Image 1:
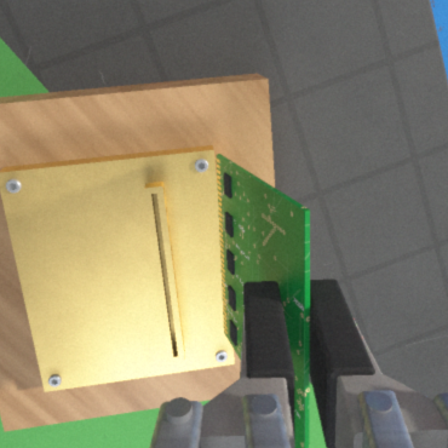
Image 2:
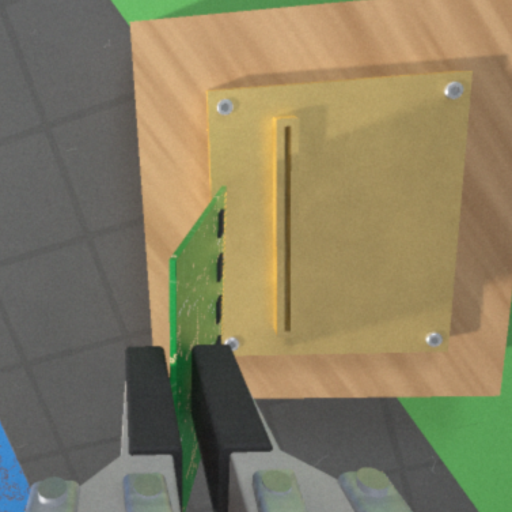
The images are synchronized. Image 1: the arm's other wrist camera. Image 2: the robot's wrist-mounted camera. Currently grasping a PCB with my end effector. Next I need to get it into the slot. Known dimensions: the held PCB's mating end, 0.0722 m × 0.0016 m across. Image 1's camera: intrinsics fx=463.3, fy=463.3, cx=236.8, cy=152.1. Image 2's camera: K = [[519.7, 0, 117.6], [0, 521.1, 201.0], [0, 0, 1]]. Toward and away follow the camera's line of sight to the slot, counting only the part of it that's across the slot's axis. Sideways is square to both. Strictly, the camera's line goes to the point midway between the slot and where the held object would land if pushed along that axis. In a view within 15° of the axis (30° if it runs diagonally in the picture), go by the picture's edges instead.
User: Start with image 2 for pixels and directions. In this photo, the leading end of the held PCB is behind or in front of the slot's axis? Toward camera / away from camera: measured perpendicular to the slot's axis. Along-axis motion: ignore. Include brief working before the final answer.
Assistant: Image 2: leading end at (221, 291), slot at (287, 234)
Image 1: leading end at (222, 247), slot at (165, 279)
Let g be the gap along the axis, d the offset away from image 2's camera, and s the offset to the right in image 2
s ≈ -27.3 mm
In image 2 it looks 4.7 mm out along the axis: 0.38 g + 0.91 d + 0.18 s = 4.7
In image 1 it looks -12.3 mm out along the axis: 0.49 g - 0.75 d + 0.45 s = -12.3
Solving: g = 9.8 mm, d = 6.5 mm
Answer: behind

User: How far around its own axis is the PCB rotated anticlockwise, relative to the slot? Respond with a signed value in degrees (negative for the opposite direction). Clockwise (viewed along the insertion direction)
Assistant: -3

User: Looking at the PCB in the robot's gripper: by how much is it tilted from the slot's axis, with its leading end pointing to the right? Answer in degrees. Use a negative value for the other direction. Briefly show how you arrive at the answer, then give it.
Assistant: Leading end at (221, 291)
50 mm back along its center line: (187, 376)
If it were straight, that would be at (241, 380)
The difference has a component of 49.6 px to the left
At about 4.08 px/mm, that's 49.6 / 4.08 = 12.2 mm
Its tail end leans asin(12.2 / 50) = 14° that way, so its leading end points to the right
Answer: 14

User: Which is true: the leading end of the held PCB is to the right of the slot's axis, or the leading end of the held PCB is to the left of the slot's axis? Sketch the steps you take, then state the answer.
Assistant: Leading end at (221, 291), slot at (287, 234)
Gap along the axis ≈ 10.0 mm
Pushed straight in, it lands at (219, 279)
Its miss has a component of 80.8 px to the left
Scale that way ≈ 2.96 px/mm
Offset = 80.8 / 2.96 = 27.3 mm
Answer: left
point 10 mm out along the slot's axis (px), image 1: (164, 292)
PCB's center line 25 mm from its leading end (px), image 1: (247, 277)
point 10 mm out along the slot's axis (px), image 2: (294, 244)
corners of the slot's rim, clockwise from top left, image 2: (284, 129), (291, 129), (290, 328), (284, 328)
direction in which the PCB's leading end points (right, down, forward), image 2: [0.35, -0.26, 0.90]
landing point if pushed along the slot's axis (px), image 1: (219, 236)
